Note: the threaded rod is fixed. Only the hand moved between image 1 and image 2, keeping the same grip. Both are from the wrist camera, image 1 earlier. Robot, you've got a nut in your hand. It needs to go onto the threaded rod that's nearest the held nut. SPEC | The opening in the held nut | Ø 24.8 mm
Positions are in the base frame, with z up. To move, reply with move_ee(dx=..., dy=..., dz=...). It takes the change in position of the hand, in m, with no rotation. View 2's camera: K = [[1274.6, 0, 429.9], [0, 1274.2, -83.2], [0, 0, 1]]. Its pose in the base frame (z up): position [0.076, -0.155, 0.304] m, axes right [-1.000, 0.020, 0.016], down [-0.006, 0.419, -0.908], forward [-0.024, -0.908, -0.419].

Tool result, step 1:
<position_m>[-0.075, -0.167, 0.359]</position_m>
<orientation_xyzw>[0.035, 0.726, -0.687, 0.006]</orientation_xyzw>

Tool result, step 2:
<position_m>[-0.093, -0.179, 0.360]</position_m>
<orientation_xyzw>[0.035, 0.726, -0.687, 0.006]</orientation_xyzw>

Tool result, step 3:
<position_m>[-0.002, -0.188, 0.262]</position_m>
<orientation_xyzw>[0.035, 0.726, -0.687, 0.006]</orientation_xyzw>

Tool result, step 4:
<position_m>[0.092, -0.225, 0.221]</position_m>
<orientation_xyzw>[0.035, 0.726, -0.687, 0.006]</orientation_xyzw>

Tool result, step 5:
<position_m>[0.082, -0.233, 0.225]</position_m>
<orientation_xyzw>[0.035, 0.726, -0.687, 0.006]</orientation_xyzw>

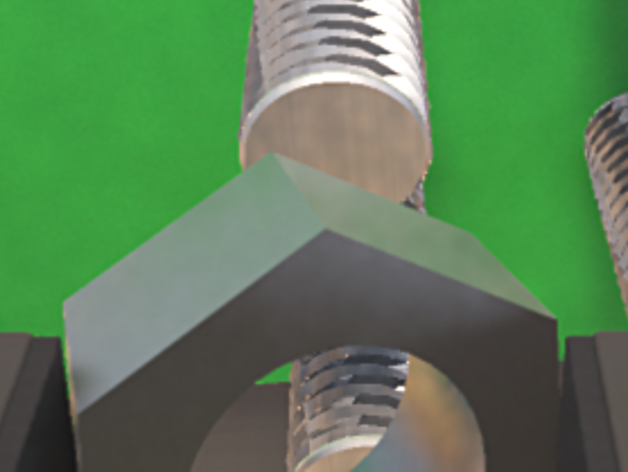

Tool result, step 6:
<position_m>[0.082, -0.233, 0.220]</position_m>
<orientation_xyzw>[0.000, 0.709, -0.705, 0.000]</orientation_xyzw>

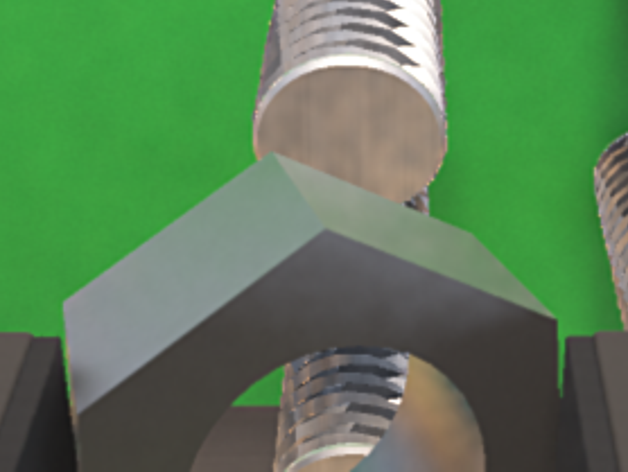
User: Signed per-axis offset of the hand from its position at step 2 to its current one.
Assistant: [0.175, -0.054, -0.140]
